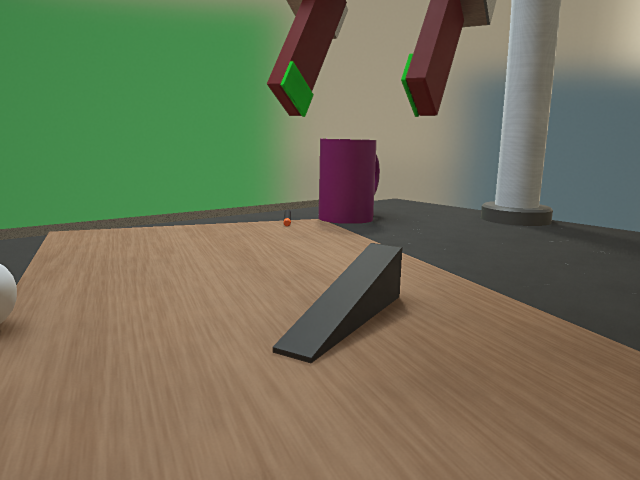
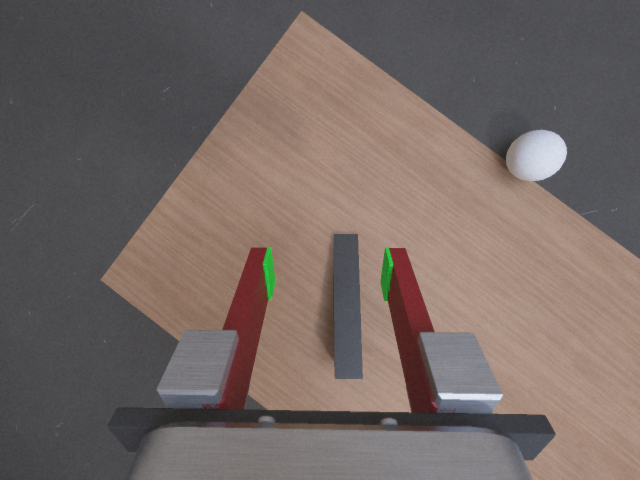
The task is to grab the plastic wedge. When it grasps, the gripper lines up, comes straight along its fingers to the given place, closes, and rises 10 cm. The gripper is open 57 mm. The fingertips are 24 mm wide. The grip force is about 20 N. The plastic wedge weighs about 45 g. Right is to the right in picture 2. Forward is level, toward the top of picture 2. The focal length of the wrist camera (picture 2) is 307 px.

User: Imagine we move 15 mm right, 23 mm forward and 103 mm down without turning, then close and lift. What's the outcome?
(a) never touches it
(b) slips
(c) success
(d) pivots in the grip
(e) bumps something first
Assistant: a

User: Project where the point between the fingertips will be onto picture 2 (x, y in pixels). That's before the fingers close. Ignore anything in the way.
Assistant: [345, 229]

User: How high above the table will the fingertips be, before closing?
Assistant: 18 mm

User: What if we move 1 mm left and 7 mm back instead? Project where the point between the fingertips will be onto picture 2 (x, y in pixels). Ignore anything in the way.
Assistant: [325, 278]

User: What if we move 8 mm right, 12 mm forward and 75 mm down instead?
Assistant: [338, 241]

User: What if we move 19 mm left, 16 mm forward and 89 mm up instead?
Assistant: [248, 226]

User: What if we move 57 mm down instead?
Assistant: [327, 259]

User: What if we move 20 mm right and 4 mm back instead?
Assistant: [366, 273]

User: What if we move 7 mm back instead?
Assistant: [327, 278]

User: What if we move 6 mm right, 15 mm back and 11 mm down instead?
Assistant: [338, 289]

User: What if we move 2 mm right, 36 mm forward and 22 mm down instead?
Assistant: [331, 202]
